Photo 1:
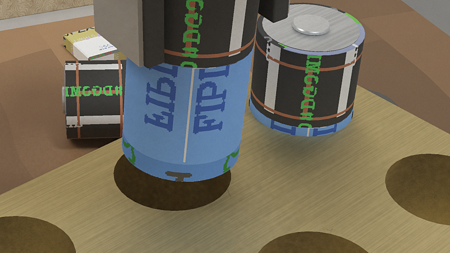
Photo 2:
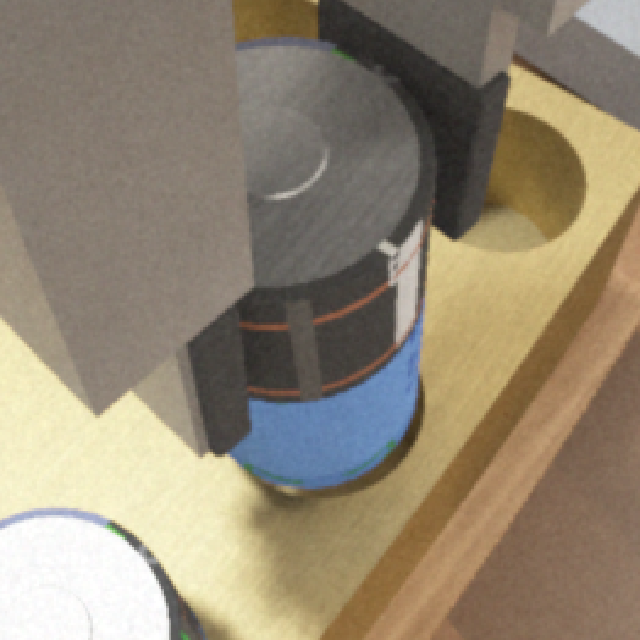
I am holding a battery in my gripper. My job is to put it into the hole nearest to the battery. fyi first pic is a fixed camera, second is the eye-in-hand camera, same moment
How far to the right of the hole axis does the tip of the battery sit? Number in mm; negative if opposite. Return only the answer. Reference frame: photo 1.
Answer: 2

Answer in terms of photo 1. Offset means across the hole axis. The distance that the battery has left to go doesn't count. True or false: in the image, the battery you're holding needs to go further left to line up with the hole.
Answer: True

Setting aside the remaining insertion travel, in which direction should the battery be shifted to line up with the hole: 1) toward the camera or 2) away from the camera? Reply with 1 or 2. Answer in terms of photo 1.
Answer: 1

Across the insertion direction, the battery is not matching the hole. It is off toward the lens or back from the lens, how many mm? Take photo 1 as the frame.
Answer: Back from the lens, 1 mm.

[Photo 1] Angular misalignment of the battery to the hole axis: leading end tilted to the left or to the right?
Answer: Left

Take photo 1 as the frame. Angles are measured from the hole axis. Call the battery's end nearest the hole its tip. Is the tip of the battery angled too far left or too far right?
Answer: Too far left

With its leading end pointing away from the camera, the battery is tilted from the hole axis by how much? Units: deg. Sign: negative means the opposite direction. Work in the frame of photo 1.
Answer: -2

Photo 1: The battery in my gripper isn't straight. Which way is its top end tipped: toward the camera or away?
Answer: Away from the camera.
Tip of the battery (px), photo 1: (180, 148)
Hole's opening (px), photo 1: (172, 173)
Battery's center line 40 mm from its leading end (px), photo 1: (192, 20)
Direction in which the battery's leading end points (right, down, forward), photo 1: [-0.11, 0.84, 0.53]
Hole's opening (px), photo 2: (321, 399)
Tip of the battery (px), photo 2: (308, 385)
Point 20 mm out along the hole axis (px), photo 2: (319, 343)
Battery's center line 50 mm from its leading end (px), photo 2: (281, 214)
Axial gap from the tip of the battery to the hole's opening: 8 mm
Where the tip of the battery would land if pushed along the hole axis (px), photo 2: (310, 407)
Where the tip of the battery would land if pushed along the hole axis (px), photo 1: (179, 171)

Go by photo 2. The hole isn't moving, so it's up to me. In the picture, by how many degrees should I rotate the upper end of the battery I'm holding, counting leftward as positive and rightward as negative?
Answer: -2°
